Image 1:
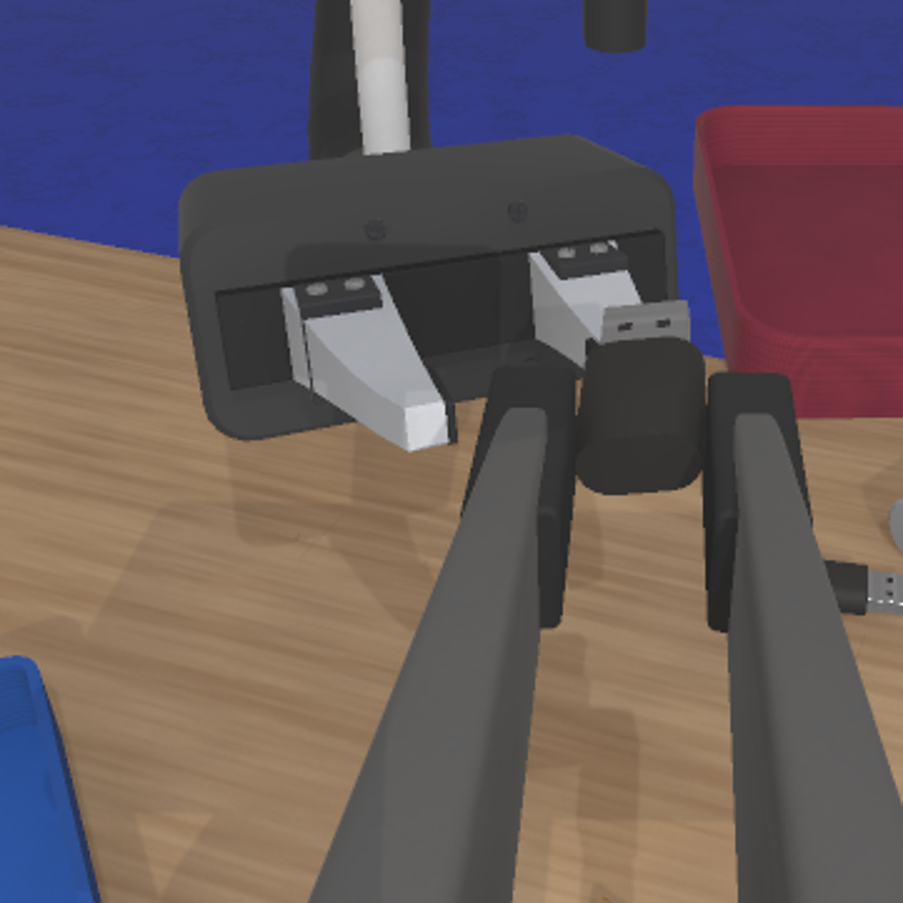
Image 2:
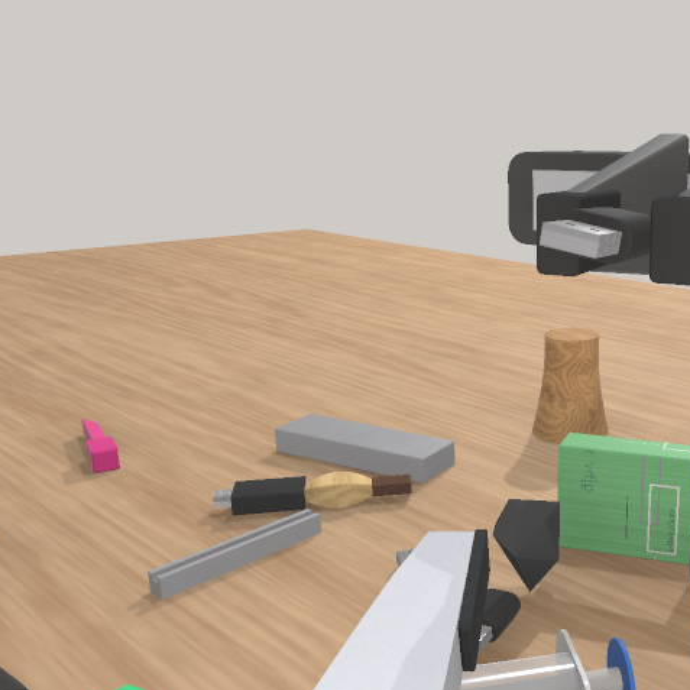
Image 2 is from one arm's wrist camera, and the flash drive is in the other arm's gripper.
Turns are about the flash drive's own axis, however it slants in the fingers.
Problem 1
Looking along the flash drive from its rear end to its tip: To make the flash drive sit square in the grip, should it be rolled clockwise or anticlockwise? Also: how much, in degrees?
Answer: clockwise, 9°

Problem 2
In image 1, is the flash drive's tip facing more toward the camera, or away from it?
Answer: away

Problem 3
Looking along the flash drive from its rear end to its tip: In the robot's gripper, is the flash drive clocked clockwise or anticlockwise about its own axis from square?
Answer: anticlockwise

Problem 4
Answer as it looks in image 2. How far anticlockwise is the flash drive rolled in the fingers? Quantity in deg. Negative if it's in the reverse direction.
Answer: -9
